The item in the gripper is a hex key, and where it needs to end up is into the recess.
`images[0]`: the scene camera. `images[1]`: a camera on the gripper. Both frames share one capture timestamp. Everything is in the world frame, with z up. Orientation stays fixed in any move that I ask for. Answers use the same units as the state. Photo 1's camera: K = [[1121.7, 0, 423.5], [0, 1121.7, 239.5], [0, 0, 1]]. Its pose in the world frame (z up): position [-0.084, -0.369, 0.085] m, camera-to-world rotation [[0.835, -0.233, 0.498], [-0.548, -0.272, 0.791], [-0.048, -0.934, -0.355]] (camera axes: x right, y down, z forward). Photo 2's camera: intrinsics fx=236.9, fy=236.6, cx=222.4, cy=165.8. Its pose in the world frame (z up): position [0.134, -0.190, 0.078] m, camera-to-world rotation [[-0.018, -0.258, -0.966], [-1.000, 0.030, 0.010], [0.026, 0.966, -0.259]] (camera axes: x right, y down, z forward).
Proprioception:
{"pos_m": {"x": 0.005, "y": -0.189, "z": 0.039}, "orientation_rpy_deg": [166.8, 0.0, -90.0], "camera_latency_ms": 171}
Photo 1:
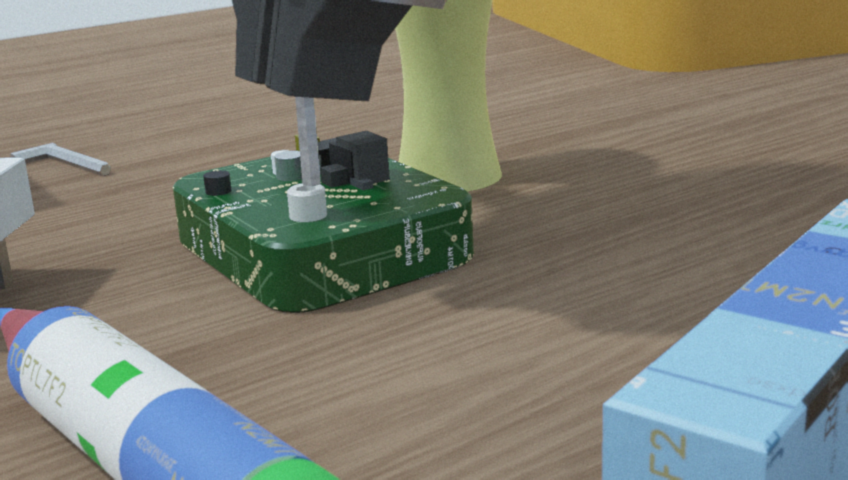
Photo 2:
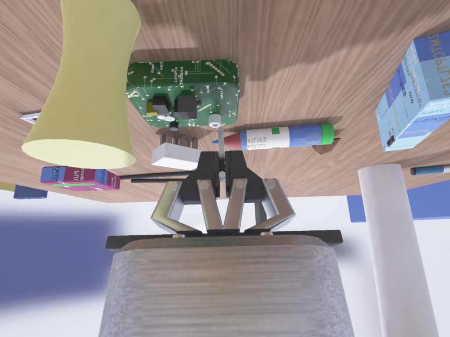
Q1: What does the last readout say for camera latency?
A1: 171 ms

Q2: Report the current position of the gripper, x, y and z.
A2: {"x": 0.005, "y": -0.189, "z": 0.039}
